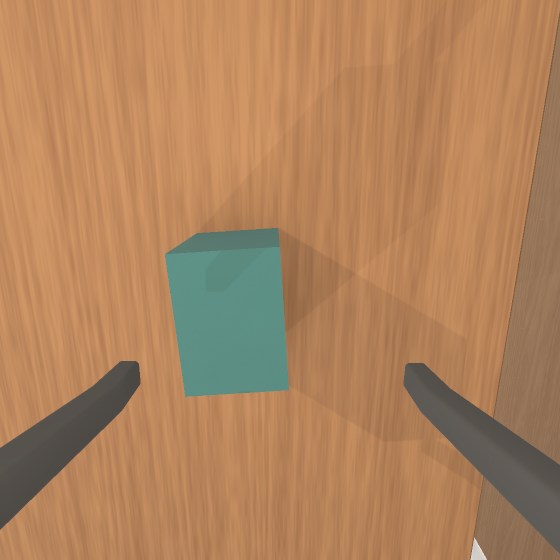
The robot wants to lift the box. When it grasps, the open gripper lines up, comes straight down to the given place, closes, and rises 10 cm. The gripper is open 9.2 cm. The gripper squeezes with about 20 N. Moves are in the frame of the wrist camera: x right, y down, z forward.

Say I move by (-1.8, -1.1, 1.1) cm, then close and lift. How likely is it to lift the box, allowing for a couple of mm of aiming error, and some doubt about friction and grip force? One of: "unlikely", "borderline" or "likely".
unlikely

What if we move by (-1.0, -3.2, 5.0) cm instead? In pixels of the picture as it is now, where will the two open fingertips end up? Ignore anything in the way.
(158, 281) and (349, 283)

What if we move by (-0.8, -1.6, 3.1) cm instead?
(147, 317) and (360, 319)

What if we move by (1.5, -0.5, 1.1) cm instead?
(191, 352) and (434, 354)

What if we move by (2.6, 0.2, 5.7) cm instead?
(234, 348) and (417, 349)
